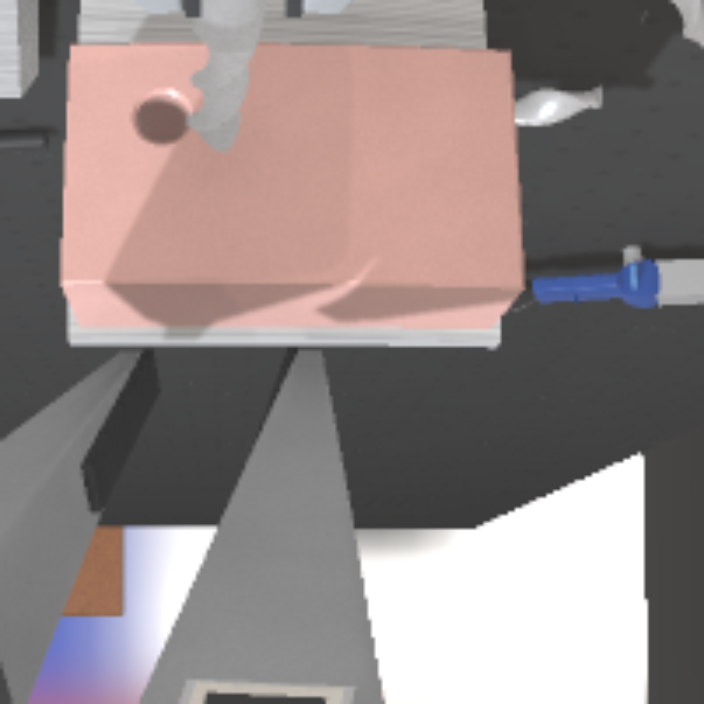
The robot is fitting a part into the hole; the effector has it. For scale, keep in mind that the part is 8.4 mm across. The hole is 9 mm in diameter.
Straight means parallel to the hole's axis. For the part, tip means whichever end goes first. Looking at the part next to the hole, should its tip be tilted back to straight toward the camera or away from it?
Its tip should be tilted back toward the camera.

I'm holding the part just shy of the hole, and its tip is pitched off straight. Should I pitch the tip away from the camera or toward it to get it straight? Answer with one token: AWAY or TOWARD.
TOWARD

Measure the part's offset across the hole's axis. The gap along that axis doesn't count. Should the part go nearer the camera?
No

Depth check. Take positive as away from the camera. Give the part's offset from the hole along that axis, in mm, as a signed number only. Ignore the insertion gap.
-5.1

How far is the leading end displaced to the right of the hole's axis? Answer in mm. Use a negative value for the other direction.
7.8

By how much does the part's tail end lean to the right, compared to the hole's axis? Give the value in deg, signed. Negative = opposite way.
2

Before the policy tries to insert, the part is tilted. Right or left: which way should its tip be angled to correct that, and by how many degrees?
Right, 2 degrees

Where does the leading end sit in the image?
(211,131)

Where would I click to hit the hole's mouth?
(162,116)

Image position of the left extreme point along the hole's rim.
(135,119)

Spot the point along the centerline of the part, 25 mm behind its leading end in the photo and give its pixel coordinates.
(218,84)

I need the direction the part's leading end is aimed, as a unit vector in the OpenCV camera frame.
[-0.06, -0.02, 1.00]

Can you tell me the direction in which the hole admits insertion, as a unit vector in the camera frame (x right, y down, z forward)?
[-0.01, 0.08, 1.00]

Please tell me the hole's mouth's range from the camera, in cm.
22.3 cm

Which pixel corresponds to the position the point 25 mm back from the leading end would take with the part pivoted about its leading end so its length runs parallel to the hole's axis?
(209,68)
